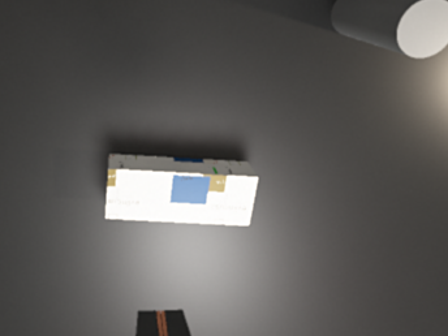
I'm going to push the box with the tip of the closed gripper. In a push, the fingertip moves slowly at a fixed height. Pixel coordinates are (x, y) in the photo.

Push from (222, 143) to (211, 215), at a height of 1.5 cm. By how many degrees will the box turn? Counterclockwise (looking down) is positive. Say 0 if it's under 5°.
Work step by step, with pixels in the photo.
In the photo, it goes mostly down.
The center of mass is at (178, 189).
The push's line passes right of the center of mass.
Pushing down, right of the center of mass, turns it clockwise.
Answer: -40
